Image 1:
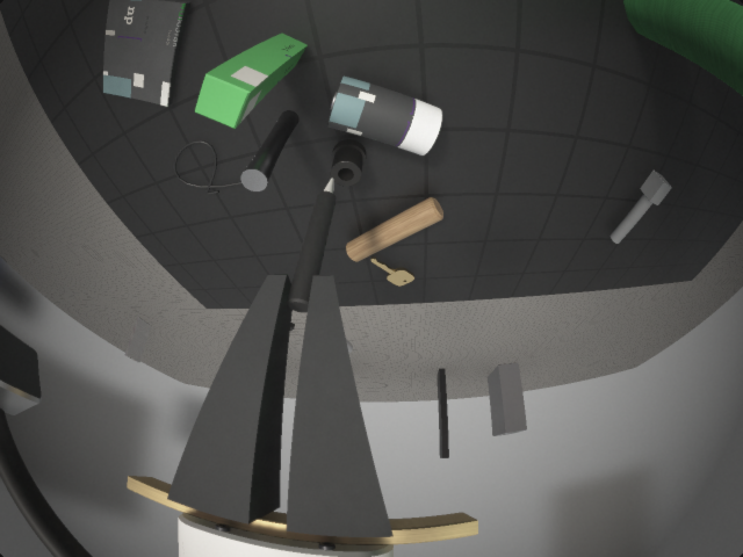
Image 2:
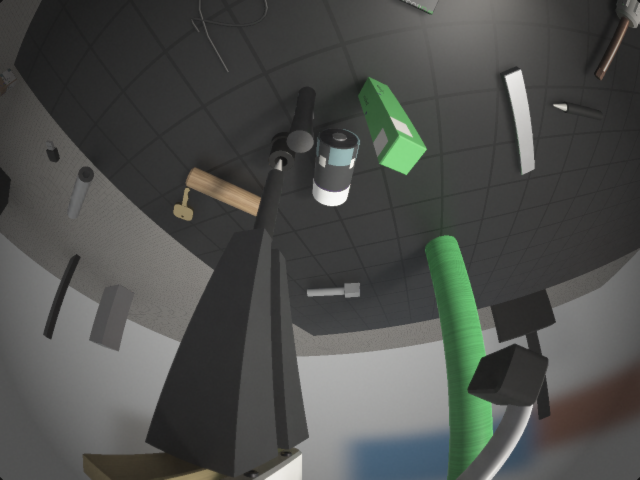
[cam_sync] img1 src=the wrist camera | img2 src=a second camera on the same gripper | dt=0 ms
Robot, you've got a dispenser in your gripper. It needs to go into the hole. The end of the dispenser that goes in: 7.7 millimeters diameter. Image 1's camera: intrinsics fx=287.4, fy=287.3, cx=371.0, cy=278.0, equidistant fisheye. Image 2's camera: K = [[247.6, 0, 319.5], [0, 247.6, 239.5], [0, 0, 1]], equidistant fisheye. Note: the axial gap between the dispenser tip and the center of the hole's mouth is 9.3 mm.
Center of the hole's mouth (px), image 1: (345, 174)
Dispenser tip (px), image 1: (332, 178)
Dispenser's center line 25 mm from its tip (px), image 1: (324, 204)
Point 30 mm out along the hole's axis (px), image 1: (341, 203)
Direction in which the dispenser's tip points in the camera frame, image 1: [0.07, -0.82, 0.56]
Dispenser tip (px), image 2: (280, 160)
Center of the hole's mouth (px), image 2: (281, 161)
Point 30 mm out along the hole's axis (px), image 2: (276, 186)
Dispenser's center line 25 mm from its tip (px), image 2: (275, 180)
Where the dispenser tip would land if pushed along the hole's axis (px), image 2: (281, 153)
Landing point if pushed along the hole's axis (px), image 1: (334, 170)

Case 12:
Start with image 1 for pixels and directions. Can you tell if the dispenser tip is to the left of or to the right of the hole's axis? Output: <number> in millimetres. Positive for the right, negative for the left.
-8.0

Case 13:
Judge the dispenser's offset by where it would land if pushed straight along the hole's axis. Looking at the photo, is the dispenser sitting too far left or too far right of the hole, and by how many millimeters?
Too far left, 8.0 mm

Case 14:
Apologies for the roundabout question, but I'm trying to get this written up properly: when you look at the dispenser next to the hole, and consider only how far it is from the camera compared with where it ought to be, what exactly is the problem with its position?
It's too close to the camera

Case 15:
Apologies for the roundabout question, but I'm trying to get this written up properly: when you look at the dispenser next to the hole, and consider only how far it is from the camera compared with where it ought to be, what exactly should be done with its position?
Move it farther from the camera
